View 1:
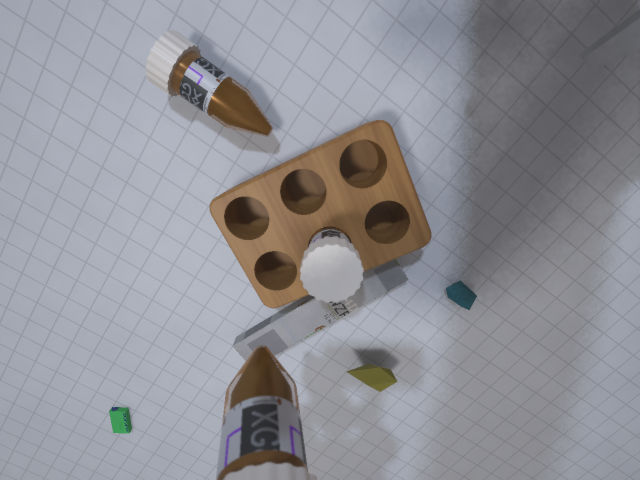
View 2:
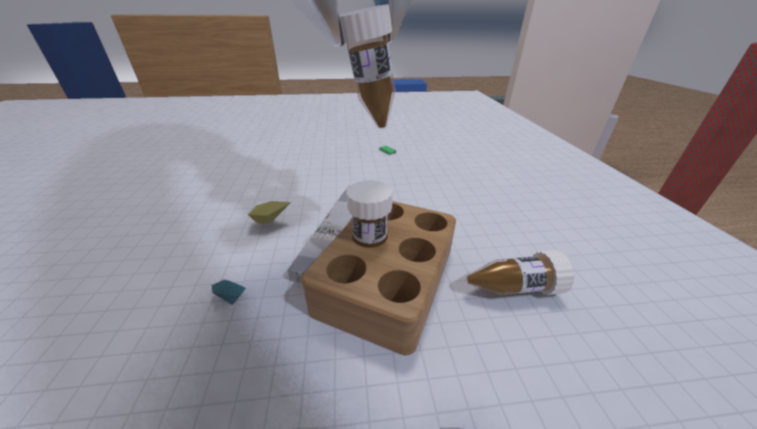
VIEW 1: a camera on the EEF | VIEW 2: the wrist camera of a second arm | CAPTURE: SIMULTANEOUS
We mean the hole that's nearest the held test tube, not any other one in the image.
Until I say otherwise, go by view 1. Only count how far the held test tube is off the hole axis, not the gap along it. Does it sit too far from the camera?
Yes.
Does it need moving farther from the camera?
No.
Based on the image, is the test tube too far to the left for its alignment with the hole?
No
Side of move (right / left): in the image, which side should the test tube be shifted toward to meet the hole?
Left
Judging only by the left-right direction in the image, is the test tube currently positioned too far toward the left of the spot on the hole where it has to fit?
No
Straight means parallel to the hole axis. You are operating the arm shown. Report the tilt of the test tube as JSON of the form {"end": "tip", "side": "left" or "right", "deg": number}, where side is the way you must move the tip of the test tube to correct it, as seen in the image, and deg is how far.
{"end": "tip", "side": "right", "deg": 11}
